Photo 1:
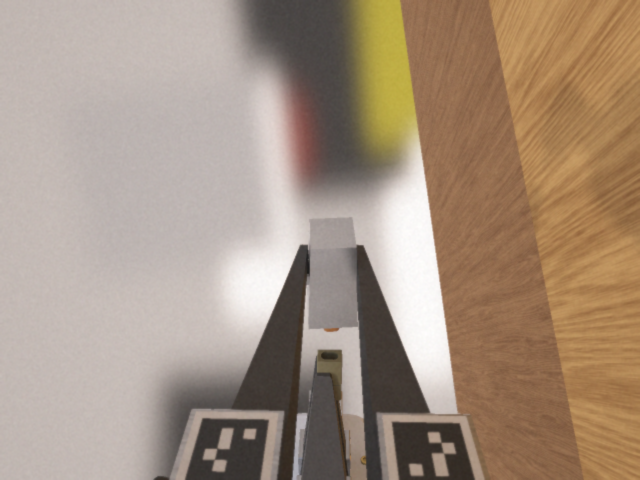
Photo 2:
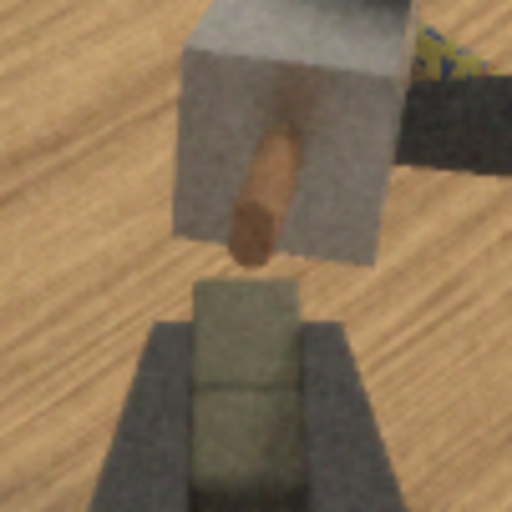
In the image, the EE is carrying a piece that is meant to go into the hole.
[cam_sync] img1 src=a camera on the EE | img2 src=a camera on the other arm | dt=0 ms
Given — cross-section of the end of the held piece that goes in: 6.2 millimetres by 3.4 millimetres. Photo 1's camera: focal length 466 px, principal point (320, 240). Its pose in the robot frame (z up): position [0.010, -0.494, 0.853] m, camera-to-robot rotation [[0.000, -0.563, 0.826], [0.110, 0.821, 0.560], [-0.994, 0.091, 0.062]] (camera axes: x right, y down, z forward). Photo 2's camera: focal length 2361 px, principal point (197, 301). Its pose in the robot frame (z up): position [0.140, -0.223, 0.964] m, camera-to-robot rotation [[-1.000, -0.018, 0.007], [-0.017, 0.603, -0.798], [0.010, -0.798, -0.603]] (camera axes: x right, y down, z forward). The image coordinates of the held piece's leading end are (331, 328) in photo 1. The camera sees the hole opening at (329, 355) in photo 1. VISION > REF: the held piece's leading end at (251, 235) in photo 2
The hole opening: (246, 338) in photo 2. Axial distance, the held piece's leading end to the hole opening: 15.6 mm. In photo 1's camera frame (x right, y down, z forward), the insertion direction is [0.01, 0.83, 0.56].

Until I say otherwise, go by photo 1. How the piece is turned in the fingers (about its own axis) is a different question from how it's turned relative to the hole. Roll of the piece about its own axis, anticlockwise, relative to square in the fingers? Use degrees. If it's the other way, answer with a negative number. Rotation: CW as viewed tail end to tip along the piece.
4
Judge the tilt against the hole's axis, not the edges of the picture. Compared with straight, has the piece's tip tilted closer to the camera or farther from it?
Farther from the camera.
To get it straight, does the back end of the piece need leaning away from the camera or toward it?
Away from the camera
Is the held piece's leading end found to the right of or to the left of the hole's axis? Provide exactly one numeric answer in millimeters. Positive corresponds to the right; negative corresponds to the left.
0.6
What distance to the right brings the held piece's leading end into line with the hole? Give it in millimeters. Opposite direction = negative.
-0.6
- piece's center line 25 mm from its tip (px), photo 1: (331, 286)
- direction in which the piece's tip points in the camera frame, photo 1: [0.01, 0.71, 0.71]
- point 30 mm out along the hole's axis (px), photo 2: (245, 140)
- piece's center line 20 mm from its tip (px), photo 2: (296, 117)
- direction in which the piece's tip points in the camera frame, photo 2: [-0.20, 0.51, -0.84]
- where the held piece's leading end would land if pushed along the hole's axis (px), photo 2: (252, 345)
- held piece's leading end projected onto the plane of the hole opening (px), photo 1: (331, 356)
